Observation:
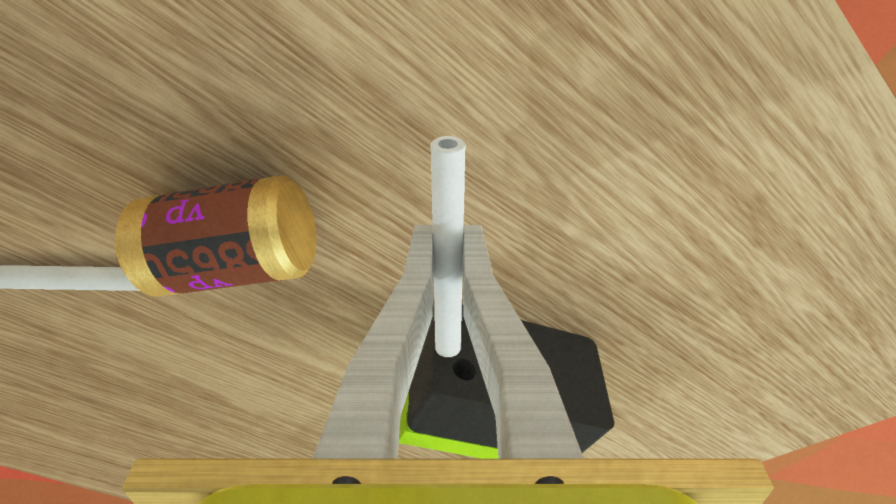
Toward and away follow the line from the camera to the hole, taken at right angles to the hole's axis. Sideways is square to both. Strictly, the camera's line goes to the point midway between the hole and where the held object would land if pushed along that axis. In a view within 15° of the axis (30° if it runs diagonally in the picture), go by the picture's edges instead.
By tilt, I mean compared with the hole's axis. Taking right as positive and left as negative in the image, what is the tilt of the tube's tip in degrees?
20.1°
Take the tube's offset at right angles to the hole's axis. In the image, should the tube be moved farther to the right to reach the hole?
Yes
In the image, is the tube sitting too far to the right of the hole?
No
